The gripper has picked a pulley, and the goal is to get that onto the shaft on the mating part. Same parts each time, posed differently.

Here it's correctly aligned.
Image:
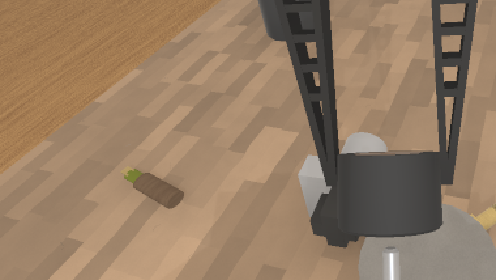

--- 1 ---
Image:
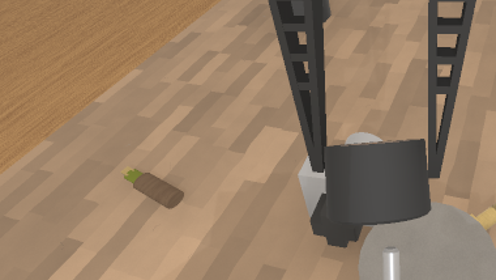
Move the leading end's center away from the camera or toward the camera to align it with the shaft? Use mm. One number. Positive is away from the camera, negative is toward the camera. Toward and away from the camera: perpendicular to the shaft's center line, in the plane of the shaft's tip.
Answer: 0
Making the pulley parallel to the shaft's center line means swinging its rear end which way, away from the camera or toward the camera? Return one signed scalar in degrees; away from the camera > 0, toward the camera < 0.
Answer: 0
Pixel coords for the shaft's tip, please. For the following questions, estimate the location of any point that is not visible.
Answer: (390,247)

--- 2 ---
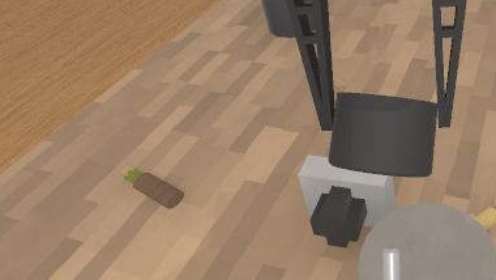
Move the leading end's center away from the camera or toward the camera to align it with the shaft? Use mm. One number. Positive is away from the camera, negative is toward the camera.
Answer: 3
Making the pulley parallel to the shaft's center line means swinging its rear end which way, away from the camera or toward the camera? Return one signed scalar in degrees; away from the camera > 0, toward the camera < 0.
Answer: 1
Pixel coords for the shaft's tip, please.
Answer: (390,247)

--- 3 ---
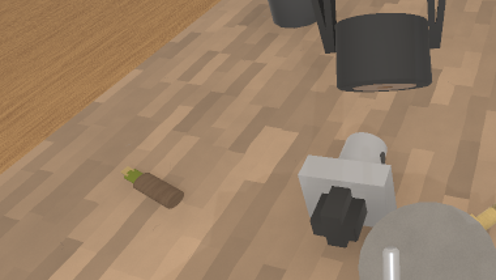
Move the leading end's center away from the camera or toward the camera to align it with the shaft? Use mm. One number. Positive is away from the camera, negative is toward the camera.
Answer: -4
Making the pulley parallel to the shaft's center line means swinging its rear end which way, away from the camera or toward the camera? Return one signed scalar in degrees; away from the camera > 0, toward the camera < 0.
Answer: 0
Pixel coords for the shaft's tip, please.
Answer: (390,247)

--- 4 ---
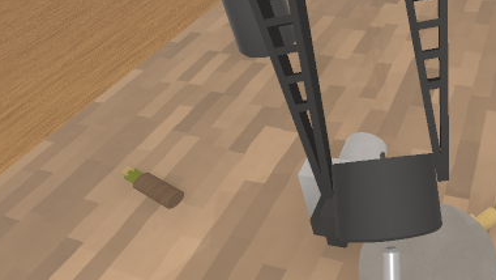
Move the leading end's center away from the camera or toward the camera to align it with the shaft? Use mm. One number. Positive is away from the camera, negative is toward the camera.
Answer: 2
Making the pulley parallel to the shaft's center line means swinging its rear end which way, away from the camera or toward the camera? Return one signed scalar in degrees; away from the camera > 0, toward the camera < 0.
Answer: -3
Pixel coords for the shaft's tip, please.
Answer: (390,247)

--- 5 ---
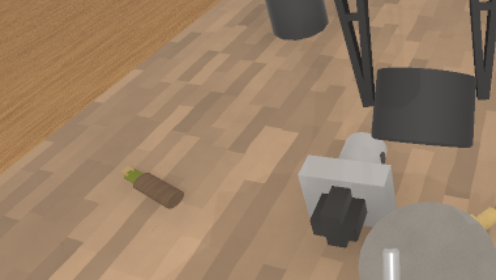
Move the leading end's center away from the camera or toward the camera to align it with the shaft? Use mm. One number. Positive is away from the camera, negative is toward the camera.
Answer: 0
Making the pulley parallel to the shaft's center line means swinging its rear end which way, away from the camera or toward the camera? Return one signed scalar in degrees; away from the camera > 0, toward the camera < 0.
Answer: 0
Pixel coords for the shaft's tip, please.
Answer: (390,247)

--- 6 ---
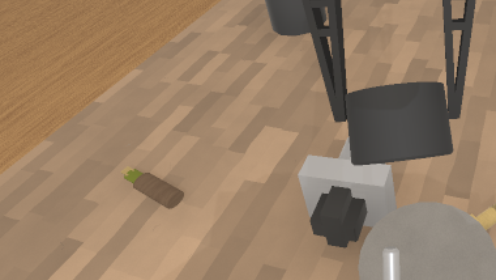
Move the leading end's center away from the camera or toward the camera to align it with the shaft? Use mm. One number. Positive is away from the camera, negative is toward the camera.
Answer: 1
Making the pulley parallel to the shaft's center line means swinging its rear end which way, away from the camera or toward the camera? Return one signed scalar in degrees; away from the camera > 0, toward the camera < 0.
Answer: -2
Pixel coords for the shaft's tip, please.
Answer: (390,247)

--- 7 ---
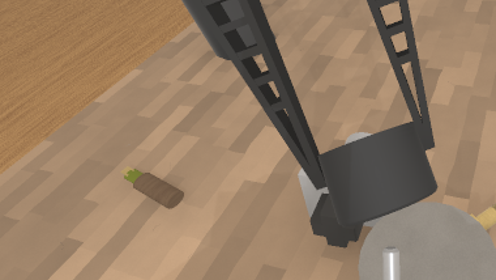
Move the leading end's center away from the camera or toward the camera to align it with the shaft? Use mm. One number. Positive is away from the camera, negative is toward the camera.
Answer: 1
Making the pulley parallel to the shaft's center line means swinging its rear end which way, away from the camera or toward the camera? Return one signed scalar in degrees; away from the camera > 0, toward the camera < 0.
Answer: -2
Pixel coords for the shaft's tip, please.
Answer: (390,247)
